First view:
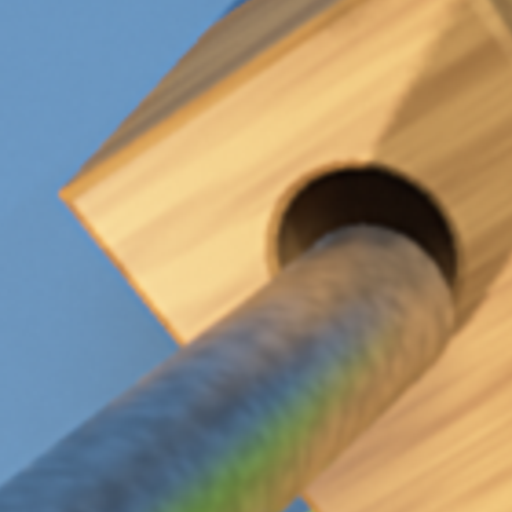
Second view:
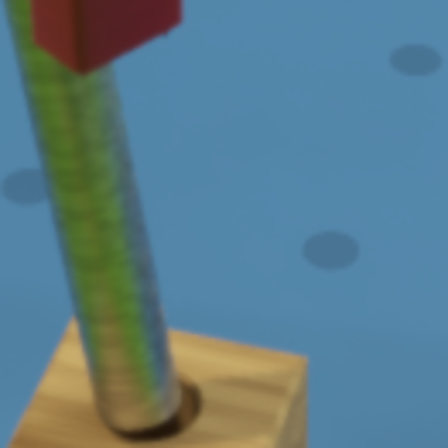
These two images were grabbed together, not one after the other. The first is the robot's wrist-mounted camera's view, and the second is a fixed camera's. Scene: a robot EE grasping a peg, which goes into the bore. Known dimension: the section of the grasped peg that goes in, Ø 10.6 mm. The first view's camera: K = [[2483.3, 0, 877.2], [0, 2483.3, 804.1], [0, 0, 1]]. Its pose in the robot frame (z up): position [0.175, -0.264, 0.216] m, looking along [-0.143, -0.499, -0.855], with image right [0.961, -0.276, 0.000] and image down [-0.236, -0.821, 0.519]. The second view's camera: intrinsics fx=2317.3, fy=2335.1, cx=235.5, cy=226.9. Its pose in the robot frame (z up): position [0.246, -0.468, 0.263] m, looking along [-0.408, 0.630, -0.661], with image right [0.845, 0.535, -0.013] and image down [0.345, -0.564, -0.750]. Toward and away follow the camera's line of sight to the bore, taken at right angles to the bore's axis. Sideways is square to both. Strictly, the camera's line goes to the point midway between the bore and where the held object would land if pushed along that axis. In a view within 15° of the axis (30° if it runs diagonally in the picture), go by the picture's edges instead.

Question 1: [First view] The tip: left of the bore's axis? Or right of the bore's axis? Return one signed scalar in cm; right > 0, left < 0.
0.20
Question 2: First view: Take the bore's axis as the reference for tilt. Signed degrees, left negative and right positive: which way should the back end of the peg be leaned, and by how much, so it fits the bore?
+11°
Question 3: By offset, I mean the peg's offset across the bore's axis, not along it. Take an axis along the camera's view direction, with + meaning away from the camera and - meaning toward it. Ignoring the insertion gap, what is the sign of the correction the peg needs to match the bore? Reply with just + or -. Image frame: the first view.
-
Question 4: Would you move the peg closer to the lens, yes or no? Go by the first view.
Yes
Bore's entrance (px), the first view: [365, 258]
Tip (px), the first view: [376, 305]
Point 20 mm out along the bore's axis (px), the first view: [305, 371]
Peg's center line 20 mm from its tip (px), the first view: [243, 419]
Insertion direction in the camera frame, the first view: [0.00, -0.52, 0.85]
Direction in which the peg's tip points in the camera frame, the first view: [0.22, -0.50, 0.84]
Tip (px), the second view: [139, 403]
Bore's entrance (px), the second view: [149, 403]
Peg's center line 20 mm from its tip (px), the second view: [109, 265]
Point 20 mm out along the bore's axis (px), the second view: [143, 282]
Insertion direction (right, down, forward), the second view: [0.01, 0.75, 0.66]
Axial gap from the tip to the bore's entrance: 0.22 cm
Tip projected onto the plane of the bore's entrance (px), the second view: [139, 416]
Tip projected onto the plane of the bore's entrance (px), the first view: [382, 293]
